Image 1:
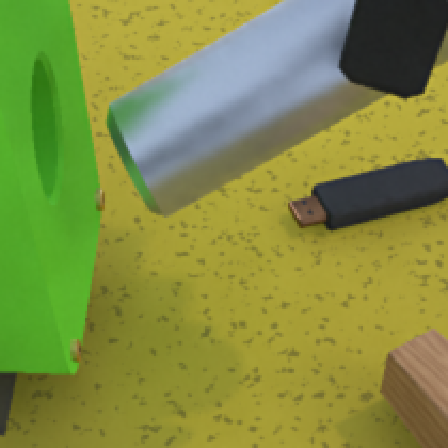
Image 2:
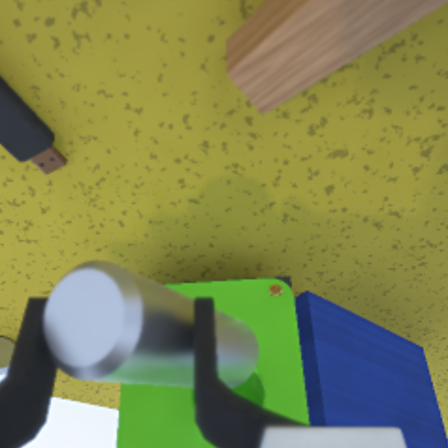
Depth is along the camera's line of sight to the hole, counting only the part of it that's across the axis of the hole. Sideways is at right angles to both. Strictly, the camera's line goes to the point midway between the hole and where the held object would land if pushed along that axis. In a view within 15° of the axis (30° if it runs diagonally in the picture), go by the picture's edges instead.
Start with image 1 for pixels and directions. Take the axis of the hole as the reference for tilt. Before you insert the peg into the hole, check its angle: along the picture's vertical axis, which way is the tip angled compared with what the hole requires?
Down
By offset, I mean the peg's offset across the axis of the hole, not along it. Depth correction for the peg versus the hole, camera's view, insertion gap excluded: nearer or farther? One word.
nearer
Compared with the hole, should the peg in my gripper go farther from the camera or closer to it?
It should go closer to the camera.
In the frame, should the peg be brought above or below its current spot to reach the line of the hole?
Above
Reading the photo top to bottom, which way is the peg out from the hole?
Toward the bottom
